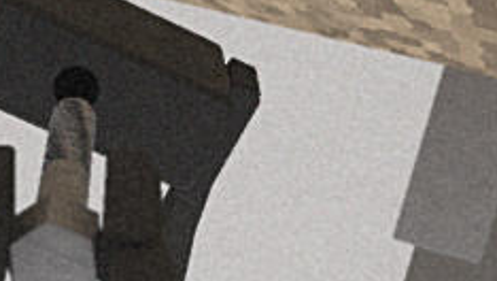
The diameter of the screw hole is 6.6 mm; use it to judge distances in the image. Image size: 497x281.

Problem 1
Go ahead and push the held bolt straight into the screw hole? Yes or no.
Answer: Yes. It's lined up and straight, so guide it straight in.
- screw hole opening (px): (76, 88)
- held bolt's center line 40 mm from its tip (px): (54, 257)
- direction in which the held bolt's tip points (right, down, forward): [0.02, -0.45, 0.89]
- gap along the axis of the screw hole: 1.16 cm
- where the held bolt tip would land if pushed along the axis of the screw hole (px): (77, 88)
